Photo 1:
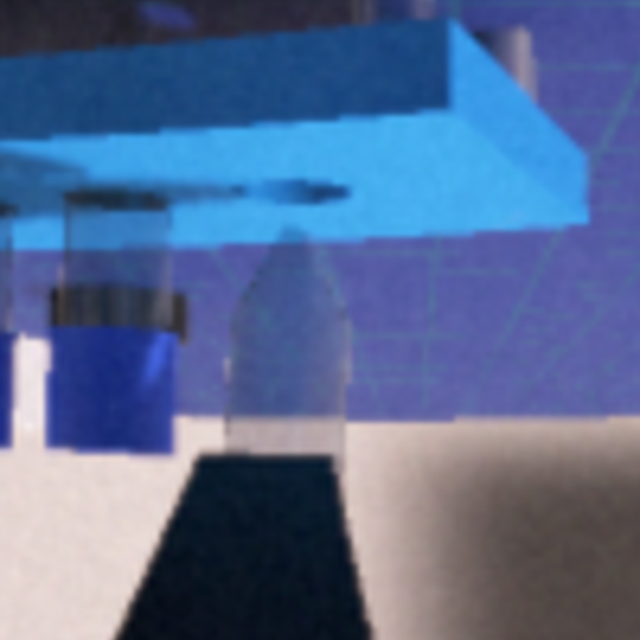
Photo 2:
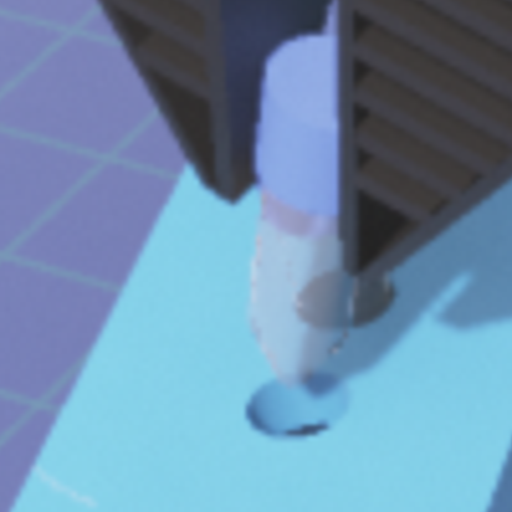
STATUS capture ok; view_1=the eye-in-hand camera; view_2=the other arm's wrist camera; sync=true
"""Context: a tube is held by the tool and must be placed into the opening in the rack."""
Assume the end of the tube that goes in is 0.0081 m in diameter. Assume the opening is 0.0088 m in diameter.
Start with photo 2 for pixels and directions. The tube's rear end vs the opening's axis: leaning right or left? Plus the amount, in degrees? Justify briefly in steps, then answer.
Tip at (291, 378)
30 mm back along its center line: (326, 122)
If it were straight, that would be at (210, 74)
The difference has a component of 99.0 px right
At about 13.28 px/mm, that's 99.0 / 13.28 = 7.5 mm
Its rear end leans asin(7.5 / 30) = 14° that way, so its tip points left
Answer: Right, 14°
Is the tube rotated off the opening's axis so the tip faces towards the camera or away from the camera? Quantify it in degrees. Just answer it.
Away, 14°
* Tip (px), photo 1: (294, 233)
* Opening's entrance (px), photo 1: (291, 192)
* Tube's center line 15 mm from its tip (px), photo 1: (285, 424)
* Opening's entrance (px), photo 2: (298, 404)
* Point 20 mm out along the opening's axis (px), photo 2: (247, 210)
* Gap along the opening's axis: 3.0 mm
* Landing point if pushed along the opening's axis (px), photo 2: (298, 406)
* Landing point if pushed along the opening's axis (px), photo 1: (295, 192)
